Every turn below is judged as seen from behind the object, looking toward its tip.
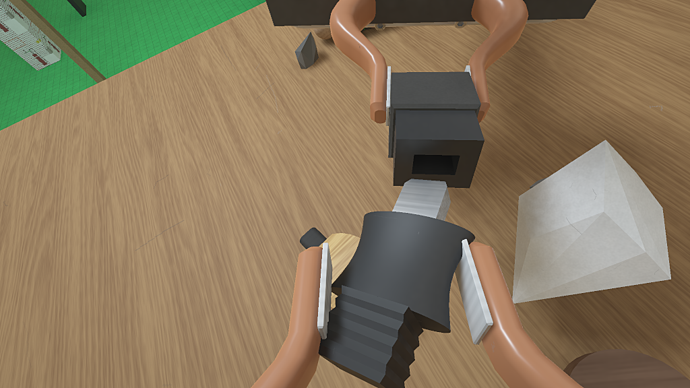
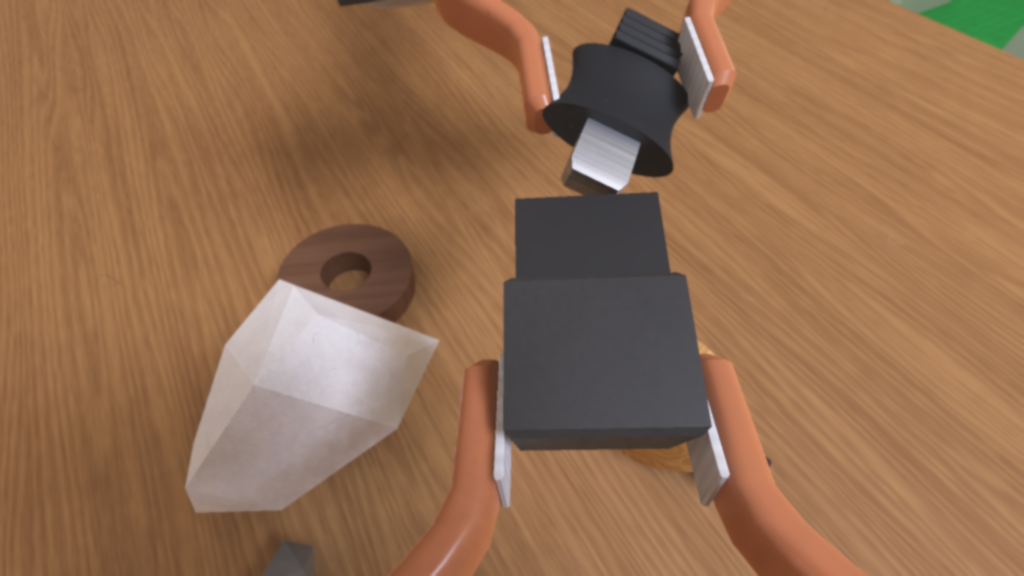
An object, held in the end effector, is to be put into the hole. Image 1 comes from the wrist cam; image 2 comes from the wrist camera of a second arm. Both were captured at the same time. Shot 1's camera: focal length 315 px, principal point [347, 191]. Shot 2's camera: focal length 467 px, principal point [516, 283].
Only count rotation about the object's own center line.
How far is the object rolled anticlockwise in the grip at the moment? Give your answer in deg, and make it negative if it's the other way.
+21
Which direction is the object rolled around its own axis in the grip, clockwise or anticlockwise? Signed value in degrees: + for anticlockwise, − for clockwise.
+21
